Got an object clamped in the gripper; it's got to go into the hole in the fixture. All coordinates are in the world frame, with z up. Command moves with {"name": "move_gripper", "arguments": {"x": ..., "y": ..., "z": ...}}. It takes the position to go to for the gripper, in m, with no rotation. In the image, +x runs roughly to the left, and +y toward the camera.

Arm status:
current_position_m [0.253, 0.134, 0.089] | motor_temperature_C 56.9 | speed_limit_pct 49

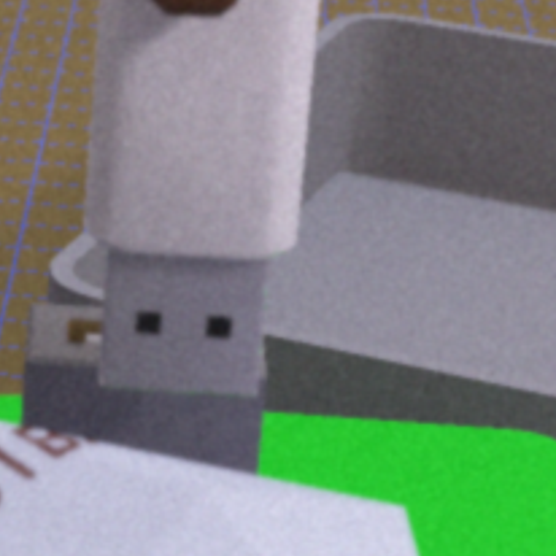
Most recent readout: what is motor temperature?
56.9 C

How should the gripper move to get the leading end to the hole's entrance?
{"name": "move_gripper", "arguments": {"x": 0.255, "y": 0.120, "z": 0.086}}
